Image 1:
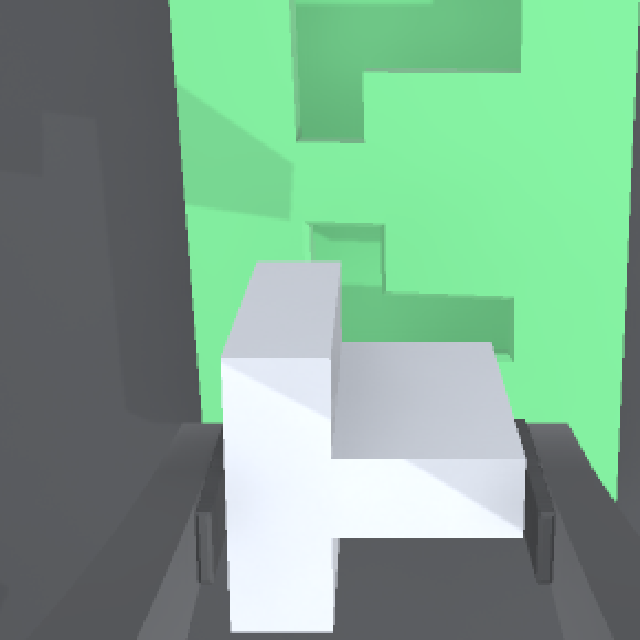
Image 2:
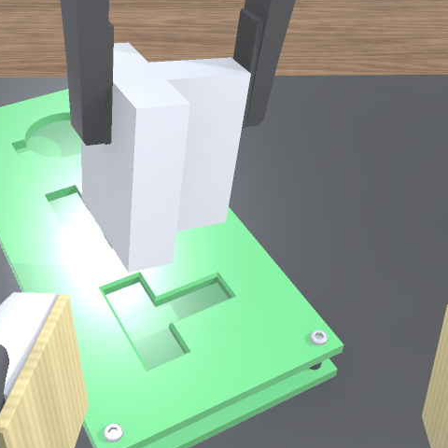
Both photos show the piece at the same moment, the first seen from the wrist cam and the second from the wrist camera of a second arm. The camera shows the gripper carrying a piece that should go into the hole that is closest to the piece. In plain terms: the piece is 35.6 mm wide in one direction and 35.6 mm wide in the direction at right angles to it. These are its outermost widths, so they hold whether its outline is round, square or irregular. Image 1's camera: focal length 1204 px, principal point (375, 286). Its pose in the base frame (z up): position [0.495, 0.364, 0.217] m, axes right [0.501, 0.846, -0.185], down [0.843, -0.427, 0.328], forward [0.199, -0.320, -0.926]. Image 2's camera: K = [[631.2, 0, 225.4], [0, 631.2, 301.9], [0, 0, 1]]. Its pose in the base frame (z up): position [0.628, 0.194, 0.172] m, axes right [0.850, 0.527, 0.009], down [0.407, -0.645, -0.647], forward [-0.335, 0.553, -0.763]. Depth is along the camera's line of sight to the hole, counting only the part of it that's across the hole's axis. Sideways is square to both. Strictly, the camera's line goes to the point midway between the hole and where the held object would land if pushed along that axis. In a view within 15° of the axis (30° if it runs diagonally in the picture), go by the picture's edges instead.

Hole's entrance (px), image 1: (408, 325)
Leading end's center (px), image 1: (375, 373)
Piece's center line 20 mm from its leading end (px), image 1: (375, 422)
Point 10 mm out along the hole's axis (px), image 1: (399, 345)
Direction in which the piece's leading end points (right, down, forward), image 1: [0.00, -0.27, 0.96]
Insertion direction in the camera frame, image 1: [0.18, -0.33, 0.93]
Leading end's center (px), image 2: (163, 222)
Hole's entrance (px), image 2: (175, 304)
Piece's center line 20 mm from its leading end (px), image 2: (168, 160)
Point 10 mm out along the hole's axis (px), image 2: (173, 284)
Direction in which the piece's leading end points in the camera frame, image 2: [-0.14, 0.74, 0.65]
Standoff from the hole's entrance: 32 mm
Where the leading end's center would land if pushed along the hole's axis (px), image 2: (169, 296)
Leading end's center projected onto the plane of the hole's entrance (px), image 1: (408, 302)
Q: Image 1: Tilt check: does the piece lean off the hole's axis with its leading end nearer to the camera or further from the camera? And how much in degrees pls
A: Further, 8°
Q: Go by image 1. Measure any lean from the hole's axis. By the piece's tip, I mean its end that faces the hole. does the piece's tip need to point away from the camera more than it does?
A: no
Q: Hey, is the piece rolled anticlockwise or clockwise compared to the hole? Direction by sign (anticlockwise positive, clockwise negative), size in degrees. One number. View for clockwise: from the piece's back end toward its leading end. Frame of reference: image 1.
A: -1
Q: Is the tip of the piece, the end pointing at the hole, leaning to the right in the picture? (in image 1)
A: No
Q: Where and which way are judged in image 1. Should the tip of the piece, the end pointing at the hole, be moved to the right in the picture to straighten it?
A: Yes
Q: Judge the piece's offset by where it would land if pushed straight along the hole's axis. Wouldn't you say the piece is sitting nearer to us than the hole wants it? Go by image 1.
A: Yes
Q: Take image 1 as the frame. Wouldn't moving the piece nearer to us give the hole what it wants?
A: No
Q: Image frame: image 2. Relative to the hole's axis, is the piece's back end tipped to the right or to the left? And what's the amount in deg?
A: Right, 9°
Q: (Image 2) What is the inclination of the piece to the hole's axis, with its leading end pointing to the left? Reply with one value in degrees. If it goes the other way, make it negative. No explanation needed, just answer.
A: +9
